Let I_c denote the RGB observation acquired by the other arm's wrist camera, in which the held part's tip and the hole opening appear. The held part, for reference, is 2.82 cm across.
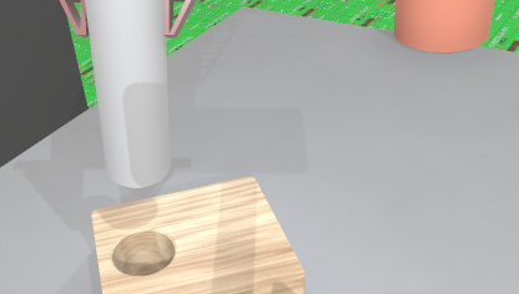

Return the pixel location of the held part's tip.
[140, 191]
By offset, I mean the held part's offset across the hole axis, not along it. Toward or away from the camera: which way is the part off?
Away from the camera
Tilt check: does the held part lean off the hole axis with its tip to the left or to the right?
left
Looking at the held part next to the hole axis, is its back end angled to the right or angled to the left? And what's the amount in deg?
right, 4 degrees
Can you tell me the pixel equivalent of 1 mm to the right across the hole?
2.2
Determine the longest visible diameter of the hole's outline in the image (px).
63 px
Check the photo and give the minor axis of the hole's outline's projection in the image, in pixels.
44 px
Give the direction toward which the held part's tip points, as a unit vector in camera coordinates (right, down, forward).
[0.06, 0.76, 0.65]
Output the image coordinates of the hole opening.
[143, 251]
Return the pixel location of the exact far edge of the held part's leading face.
[139, 186]
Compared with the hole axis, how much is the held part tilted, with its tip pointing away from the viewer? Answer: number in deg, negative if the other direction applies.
8
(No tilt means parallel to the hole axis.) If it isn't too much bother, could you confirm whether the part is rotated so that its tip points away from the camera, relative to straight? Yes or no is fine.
Yes
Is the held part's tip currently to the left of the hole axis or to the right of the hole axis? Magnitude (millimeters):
right, 4 mm
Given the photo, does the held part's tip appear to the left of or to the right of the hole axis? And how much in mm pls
right, 4 mm
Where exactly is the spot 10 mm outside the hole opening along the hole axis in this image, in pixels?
[139, 235]
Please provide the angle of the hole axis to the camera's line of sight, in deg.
47 degrees
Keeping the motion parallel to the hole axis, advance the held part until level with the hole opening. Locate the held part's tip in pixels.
[148, 234]
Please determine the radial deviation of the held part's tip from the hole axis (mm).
11 mm
